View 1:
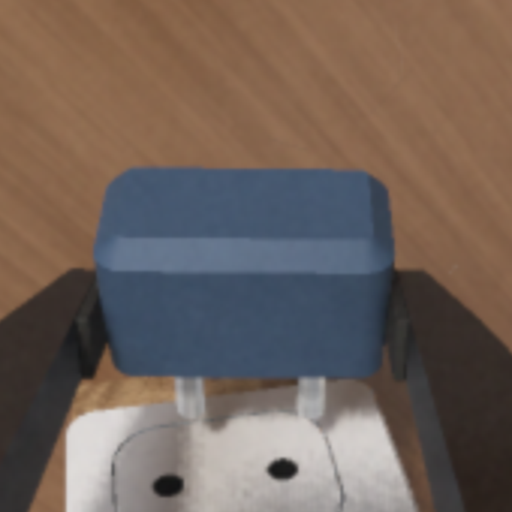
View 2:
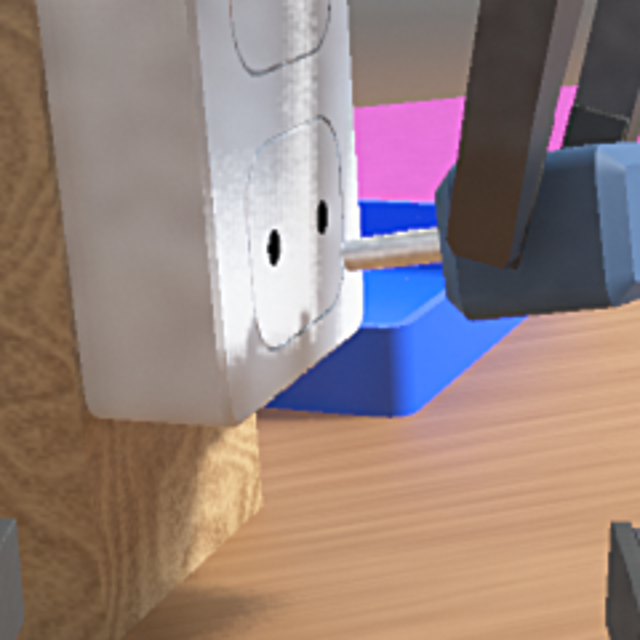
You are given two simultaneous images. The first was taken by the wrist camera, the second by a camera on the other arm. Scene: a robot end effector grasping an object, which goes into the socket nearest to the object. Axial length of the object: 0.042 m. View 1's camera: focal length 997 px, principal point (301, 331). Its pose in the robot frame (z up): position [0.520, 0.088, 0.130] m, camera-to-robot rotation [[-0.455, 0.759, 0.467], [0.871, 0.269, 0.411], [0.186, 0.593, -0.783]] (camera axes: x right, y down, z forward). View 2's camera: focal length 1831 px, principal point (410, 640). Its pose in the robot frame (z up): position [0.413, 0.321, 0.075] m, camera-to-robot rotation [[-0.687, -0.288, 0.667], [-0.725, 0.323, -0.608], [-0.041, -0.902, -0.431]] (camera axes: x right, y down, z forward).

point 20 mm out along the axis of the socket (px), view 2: (428, 236)
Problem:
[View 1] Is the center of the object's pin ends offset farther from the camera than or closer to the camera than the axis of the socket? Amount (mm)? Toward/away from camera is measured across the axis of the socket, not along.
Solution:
farther, 1.8 mm
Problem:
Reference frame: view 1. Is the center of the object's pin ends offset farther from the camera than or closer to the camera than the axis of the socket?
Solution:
farther
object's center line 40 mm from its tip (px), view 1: (246, 212)
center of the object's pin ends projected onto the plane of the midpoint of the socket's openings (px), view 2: (287, 249)
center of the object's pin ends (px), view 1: (251, 410)
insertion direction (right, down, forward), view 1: [0.01, 0.80, 0.61]
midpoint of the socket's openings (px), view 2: (298, 232)
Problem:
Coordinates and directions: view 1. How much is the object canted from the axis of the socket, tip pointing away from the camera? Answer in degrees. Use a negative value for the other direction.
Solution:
8.4
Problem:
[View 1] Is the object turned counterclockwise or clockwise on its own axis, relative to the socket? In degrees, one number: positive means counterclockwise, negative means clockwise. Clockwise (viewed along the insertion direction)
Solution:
-10.3
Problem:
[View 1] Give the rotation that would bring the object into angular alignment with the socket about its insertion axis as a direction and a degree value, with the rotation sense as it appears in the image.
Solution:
anticlockwise 10.3 deg
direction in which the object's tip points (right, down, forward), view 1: [-0.02, 0.70, 0.71]
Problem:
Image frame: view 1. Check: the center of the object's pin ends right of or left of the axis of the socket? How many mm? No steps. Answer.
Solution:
right, 4.7 mm
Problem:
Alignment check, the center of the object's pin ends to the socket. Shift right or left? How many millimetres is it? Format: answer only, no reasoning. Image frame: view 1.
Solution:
left, 4.7 mm
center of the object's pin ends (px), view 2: (370, 252)
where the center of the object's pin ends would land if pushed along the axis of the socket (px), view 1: (254, 467)
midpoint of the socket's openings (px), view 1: (226, 477)
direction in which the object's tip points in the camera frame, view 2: [-0.93, 0.03, 0.36]
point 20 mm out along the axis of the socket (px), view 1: (218, 384)
